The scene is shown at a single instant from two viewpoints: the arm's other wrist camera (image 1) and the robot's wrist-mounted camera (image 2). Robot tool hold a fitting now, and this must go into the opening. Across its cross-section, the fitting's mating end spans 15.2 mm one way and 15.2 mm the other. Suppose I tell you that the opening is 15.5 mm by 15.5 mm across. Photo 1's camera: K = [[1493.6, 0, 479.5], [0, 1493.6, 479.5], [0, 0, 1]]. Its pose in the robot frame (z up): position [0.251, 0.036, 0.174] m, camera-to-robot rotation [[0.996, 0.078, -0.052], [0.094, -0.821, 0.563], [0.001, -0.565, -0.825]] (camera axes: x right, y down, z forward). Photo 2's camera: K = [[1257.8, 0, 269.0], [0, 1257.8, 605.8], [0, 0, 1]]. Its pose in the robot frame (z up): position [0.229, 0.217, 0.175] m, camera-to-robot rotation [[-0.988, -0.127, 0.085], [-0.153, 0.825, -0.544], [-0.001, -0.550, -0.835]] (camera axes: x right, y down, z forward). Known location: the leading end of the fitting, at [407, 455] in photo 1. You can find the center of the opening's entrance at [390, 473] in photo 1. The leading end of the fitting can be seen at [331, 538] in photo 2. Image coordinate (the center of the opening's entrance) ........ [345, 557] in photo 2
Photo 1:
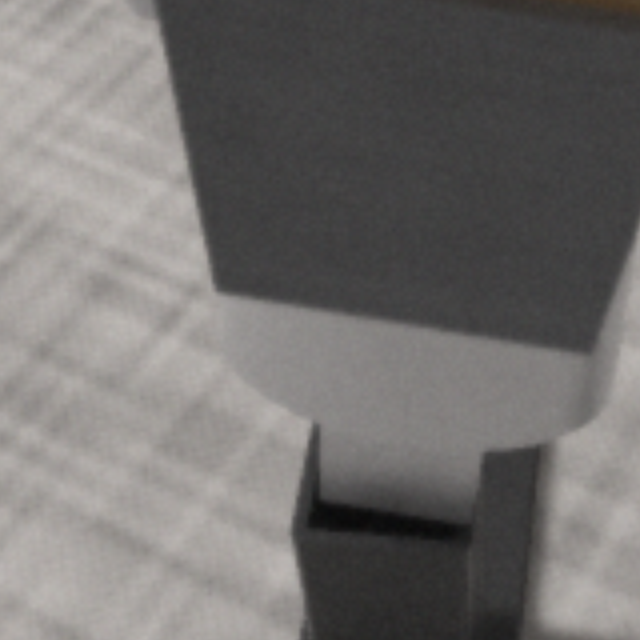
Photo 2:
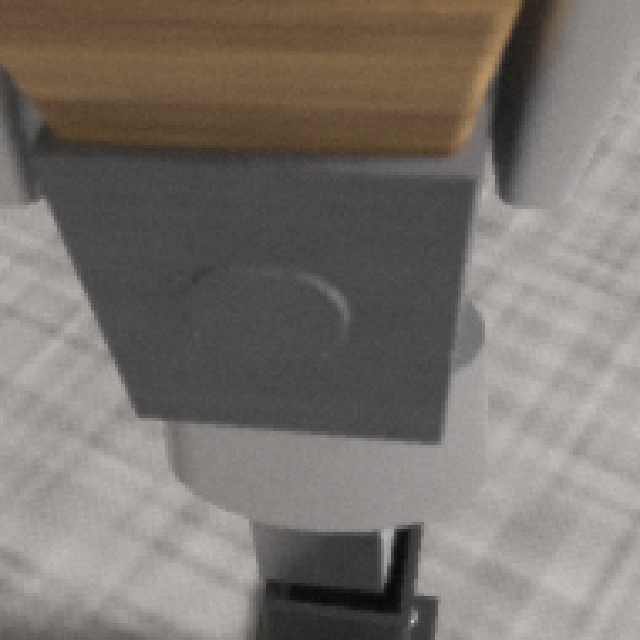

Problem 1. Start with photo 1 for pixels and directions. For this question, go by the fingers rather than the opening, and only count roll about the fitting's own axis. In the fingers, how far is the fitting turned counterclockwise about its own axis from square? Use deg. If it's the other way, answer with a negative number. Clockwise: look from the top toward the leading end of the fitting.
-11
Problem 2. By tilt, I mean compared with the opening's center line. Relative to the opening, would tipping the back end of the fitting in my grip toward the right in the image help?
No
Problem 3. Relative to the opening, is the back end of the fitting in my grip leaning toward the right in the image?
Yes
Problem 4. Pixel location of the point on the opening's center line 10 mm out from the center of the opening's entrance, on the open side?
[386, 415]
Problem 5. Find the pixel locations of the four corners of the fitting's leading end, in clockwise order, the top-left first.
[351, 389], [486, 411], [467, 524], [324, 500]
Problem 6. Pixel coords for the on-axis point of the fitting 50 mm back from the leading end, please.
[443, 66]
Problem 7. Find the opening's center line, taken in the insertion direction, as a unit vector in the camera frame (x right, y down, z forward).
[0.00, 0.57, 0.83]
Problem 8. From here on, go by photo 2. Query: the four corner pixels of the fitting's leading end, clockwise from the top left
[286, 487], [397, 498], [380, 592], [263, 579]
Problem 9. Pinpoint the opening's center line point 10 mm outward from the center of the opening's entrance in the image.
[349, 508]
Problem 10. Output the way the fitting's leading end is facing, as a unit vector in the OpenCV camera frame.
[0.09, 0.54, 0.83]
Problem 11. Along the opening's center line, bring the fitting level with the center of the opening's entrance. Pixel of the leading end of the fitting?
[330, 555]
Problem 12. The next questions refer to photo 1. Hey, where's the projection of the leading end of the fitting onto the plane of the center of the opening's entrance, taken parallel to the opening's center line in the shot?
[408, 475]
